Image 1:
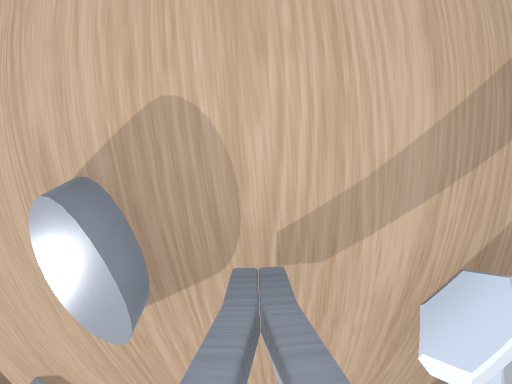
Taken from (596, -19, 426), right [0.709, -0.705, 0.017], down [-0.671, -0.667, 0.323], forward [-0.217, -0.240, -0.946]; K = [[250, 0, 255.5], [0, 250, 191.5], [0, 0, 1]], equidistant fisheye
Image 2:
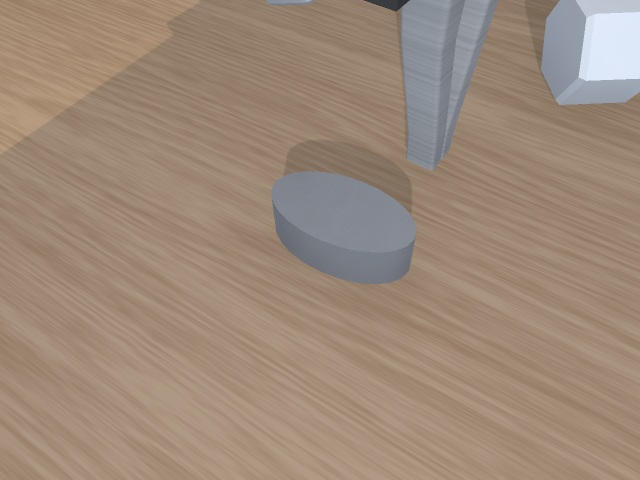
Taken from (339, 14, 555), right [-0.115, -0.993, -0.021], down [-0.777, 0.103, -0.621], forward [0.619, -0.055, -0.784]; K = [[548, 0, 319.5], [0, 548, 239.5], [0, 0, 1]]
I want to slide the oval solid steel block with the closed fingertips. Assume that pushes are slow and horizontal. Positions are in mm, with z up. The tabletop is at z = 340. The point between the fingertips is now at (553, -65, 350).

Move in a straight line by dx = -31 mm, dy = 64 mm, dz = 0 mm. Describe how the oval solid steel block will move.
It slides, and turns counterclockwise by about 35° (seen from above).

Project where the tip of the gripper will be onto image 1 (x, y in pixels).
(89, 226)

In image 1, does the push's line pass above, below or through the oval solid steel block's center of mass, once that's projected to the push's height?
Above it

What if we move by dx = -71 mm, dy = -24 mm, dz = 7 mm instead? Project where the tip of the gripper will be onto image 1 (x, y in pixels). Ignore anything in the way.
(196, 379)
